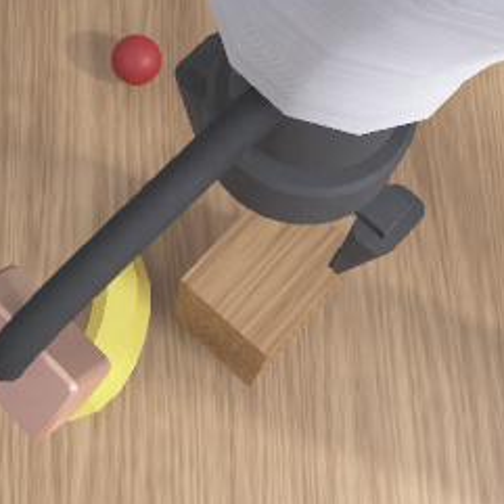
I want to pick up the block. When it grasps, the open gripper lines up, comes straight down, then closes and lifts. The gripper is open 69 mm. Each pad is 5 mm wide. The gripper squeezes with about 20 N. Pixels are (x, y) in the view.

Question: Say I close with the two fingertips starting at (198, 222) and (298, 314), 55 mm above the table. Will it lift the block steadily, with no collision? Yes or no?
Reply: No
